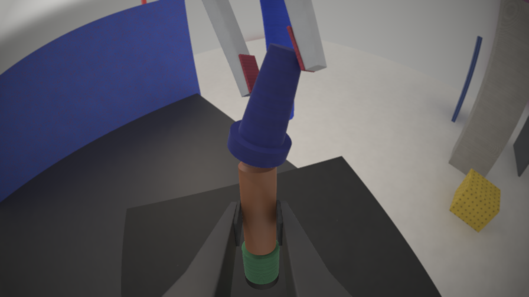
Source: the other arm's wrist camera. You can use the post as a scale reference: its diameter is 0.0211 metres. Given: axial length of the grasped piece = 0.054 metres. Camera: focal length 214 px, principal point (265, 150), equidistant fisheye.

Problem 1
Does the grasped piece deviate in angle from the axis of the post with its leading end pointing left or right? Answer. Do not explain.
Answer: Left

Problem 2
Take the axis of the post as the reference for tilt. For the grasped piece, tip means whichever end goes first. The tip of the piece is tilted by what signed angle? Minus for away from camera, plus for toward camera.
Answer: -15.0°
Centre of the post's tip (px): (257, 161)
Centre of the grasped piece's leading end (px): (257, 148)
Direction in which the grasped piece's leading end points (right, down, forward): [-0.26, 0.80, 0.54]
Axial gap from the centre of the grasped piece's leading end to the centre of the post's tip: 7.5 mm
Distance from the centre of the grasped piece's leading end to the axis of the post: 0.5 mm
